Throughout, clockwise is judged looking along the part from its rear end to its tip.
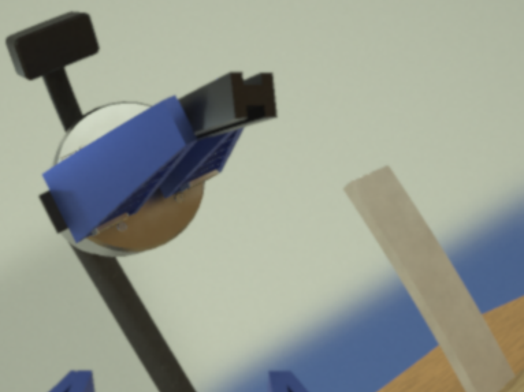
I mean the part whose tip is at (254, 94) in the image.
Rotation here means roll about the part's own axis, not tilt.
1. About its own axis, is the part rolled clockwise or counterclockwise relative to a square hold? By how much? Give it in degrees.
18.8° counterclockwise

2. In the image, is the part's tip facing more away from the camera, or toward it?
toward
